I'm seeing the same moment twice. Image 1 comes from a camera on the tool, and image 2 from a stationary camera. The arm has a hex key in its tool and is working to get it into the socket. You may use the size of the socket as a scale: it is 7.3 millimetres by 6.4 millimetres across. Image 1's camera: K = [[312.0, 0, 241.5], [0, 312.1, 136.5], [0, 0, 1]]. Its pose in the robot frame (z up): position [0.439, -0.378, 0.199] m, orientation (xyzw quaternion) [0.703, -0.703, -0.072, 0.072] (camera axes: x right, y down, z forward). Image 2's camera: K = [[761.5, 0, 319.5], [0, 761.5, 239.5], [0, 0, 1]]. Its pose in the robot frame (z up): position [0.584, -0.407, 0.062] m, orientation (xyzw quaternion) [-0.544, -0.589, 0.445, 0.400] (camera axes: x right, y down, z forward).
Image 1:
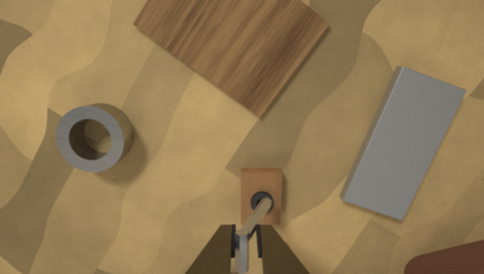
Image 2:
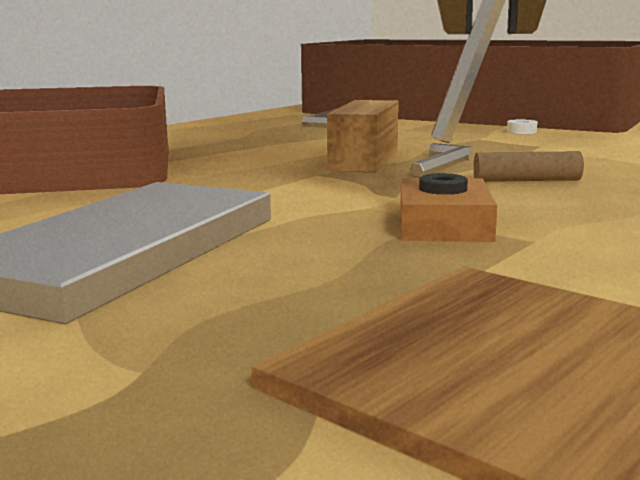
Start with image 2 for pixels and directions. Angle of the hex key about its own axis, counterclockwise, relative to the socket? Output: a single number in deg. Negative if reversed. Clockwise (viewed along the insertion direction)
0
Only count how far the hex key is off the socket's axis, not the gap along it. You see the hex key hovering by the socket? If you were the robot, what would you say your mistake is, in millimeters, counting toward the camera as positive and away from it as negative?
+7.0 mm
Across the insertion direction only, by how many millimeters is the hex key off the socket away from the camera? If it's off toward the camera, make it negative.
-7.0 mm
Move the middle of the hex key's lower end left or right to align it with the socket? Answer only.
Right
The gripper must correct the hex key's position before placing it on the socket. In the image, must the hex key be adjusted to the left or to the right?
To the right
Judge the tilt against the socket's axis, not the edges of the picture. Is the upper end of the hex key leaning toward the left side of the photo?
No
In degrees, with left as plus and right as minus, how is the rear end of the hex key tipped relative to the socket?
-19°
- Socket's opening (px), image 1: [262, 204]
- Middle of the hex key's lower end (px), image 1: [266, 201]
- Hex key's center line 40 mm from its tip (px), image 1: [245, 234]
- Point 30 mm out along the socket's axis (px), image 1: [265, 227]
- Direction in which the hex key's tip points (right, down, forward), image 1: [0.32, -0.18, 0.93]
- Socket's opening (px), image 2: [443, 177]
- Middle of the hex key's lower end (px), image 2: [440, 139]
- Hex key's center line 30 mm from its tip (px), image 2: [479, 37]
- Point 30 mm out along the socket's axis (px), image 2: [447, 75]
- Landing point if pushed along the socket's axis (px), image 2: [438, 182]
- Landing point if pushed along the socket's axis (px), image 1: [265, 193]
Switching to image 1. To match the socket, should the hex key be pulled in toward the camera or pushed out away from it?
Pushed out
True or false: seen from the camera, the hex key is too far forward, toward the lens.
True
